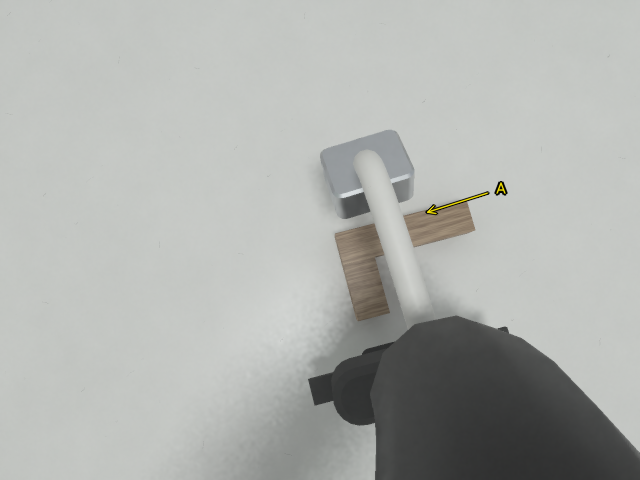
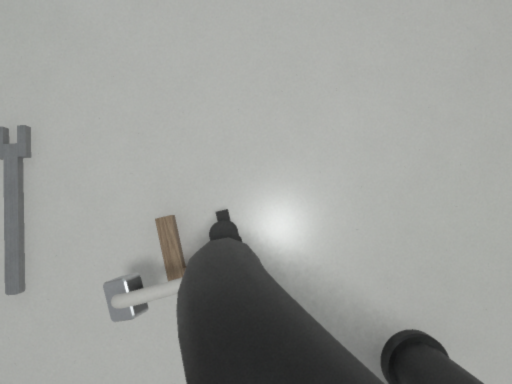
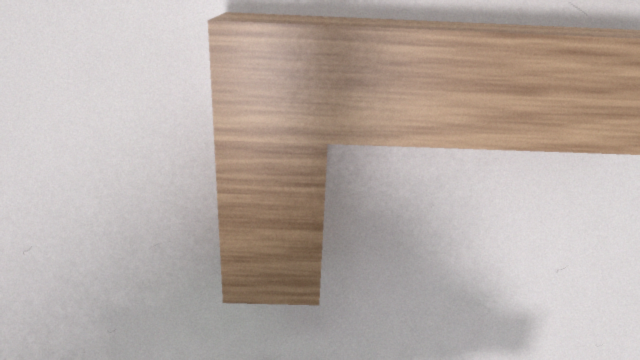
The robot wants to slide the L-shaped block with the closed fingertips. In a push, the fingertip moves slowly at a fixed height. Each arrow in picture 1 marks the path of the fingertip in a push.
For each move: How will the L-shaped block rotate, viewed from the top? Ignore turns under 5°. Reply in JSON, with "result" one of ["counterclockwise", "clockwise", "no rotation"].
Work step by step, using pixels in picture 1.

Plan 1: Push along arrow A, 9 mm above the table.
Center of mass: (392, 249)
Path: (487, 193) to (427, 212)
Looking along the push, its line passes 19 mm right of the center of mass.
Pushing on the right turns it counterclockwise.
Answer: {"result": "counterclockwise"}
